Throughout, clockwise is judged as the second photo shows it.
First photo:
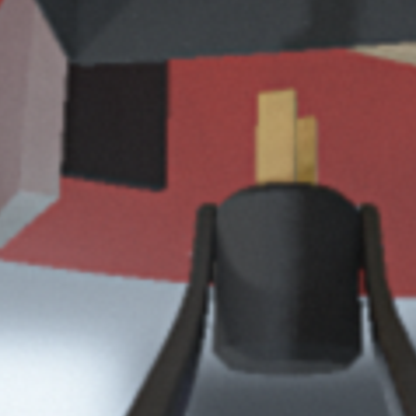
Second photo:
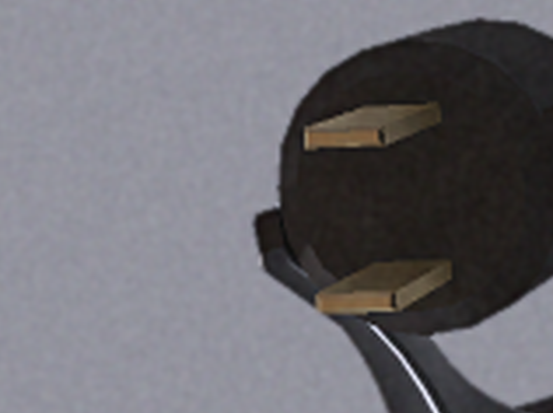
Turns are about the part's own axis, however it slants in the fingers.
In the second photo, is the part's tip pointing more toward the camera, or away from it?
toward

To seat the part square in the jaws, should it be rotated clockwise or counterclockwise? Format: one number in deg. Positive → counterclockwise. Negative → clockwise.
17
